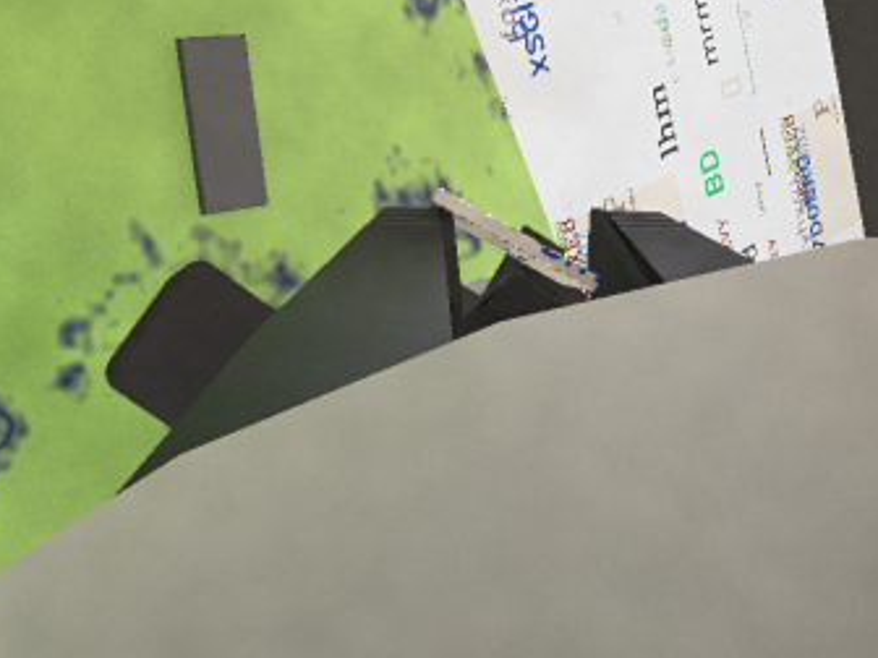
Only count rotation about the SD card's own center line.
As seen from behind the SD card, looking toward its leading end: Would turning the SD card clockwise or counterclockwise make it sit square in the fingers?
Counterclockwise
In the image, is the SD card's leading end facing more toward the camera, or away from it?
Away
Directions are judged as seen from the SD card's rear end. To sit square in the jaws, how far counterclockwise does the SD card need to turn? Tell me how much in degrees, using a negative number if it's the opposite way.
28
